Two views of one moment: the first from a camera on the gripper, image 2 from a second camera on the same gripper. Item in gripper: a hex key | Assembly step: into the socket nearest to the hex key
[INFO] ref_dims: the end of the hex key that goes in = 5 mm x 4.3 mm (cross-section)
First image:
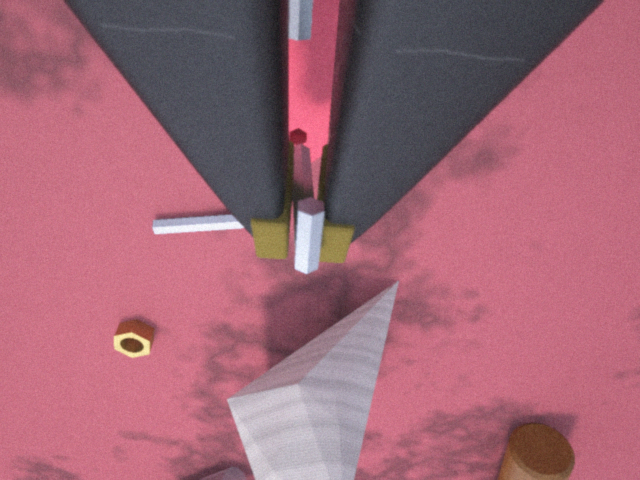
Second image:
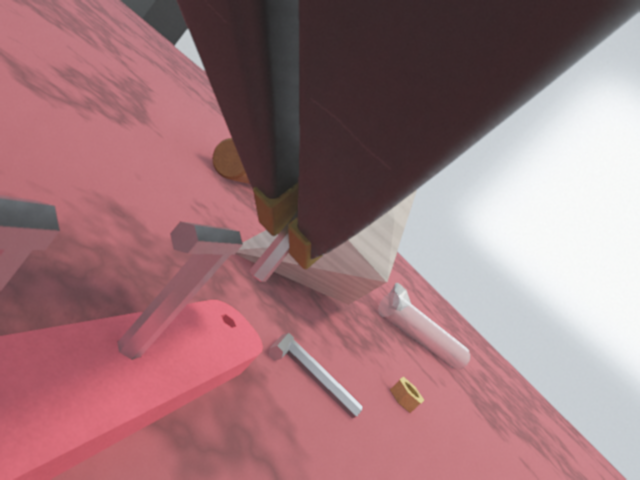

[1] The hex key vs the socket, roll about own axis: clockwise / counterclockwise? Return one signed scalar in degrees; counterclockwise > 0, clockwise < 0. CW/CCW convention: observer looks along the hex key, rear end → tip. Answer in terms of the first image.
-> 0
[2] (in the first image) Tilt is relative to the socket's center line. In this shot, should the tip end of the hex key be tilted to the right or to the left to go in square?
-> It should be tilted to the right.
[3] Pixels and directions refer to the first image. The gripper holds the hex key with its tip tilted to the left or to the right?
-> The tip is tilted to the left.
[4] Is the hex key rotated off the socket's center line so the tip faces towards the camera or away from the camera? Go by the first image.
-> Towards
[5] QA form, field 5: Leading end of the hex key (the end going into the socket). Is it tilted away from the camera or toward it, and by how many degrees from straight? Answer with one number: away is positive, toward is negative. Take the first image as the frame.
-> -4°
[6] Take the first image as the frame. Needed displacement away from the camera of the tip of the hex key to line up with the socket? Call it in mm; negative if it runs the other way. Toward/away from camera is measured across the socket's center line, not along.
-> 4.8
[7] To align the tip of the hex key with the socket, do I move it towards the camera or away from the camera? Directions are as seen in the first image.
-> Away
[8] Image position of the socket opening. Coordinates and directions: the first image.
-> (298, 137)
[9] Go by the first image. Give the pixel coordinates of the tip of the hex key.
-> (300, 151)
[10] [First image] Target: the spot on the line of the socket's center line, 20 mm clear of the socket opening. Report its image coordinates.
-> (294, 178)
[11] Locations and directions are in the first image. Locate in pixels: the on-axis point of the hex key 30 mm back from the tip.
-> (306, 241)
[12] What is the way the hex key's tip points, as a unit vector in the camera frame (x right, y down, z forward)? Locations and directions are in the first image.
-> [-0.07, -0.69, 0.72]
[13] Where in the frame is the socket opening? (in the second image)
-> (228, 320)
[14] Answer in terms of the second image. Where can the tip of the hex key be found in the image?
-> (256, 276)
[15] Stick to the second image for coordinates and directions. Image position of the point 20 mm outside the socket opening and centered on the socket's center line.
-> (277, 267)
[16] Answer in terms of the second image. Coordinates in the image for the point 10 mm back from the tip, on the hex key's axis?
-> (281, 246)
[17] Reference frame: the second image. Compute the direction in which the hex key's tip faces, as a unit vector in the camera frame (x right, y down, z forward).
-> [-0.63, 0.77, 0.07]
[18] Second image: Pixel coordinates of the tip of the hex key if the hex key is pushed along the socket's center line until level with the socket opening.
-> (217, 320)
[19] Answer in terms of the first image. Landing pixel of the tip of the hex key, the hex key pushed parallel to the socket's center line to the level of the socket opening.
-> (302, 120)
